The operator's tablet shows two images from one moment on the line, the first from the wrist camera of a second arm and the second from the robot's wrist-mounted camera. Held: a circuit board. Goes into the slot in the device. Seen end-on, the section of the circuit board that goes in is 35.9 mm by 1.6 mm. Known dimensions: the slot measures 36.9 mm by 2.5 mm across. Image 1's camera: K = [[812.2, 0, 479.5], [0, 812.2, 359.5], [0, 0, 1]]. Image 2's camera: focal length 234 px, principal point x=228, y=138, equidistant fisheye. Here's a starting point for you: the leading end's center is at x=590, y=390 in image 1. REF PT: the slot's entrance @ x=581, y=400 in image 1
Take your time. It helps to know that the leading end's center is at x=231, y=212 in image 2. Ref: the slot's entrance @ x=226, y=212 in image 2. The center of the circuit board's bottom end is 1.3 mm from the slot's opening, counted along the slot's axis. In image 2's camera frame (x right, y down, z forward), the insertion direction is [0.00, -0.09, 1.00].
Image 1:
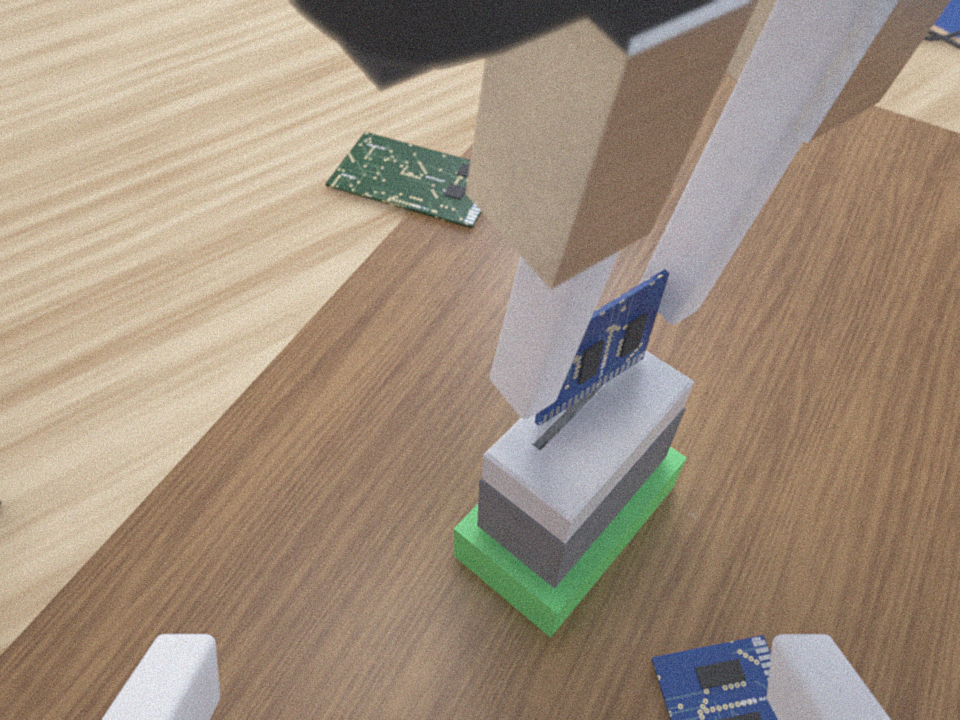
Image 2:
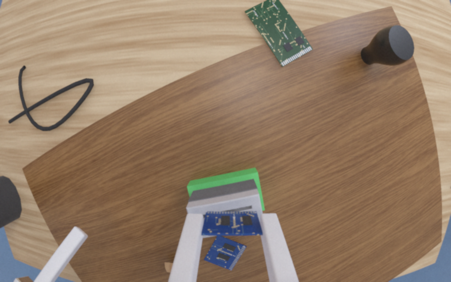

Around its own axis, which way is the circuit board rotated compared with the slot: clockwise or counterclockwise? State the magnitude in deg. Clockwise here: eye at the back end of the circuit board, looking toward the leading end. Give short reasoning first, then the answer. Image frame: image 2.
Across its leading end, its midline runs from x=206, y=212 to x=256, y=212
Matched to the slot, that would run from x=206, y=216 to x=256, y=207
So it's rolled about 12° clockwise
Answer: Clockwise, 12°
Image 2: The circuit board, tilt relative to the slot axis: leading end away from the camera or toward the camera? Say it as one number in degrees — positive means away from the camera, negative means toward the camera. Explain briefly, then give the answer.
If it were straight, the circuit board would be seen about 24° from end-on
It's seen about 24° from end-on
Its back end leans 24 - 24 = 0°
Answer: 0
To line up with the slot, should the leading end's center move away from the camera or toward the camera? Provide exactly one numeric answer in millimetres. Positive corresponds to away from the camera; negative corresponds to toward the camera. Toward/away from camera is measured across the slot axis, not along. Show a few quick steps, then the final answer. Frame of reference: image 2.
Image 2: leading end at x=231, y=212, slot at x=226, y=212
Image 1: leading end at x=590, y=390, slot at x=581, y=400
Let g be the gap along the axis, d the offset away from image 2's camera, and s the offset to the right in image 2
s ≈ 3.3 mm
In image 2 it looks 0.0 mm out along the axis: 0.4 g + 0.92 d - 0.02 s = 0.0
In image 1 it looks 3.2 mm out along the axis: 0.57 g - 0.5 d + 0.65 s = 3.2
Solving: g = 1.4 mm, d = -0.5 mm
Answer: 0.5
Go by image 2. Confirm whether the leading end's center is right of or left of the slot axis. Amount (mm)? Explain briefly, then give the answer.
Leading end at x=231, y=212, slot at x=226, y=212
Gap along the axis ≈ 1.3 mm
Pushed straight in, it lands at x=231, y=211
Its miss has a component of 4.6 px right
Scale that way ≈ 1.39 px/mm
Offset = 4.6 / 1.39 = 3.3 mm
Answer: Right, 3.3 mm
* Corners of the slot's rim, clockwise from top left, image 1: x=619, y=355, x=626, y=360, x=540, y=450, x=532, y=444
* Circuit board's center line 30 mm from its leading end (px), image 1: x=607, y=314
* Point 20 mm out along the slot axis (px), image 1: x=591, y=353
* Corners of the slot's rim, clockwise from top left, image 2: x=201, y=215, x=251, y=205, x=252, y=208, x=202, y=218
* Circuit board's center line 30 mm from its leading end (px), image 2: x=232, y=232
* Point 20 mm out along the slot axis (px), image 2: x=226, y=224
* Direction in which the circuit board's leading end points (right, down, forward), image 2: [0.00, -0.09, 1.00]
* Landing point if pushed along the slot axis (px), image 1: x=589, y=392
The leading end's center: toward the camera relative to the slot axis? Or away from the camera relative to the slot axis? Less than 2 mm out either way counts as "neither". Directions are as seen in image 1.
Away
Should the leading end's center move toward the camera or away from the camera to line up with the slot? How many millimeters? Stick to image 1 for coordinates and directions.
Toward, 3.0 mm
